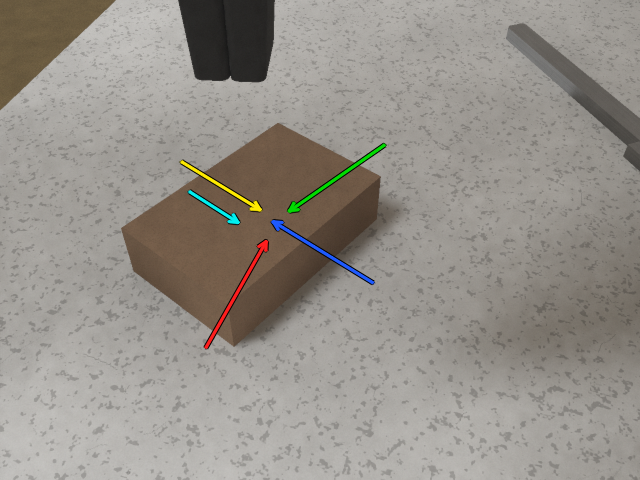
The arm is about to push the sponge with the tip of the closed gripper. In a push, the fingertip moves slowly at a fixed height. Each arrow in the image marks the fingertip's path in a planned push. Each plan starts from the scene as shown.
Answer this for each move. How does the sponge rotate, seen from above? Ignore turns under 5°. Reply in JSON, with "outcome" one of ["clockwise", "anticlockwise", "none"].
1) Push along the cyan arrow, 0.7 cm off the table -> {"outcome": "none"}
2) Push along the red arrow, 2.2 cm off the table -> {"outcome": "anticlockwise"}
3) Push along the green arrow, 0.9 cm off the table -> {"outcome": "none"}
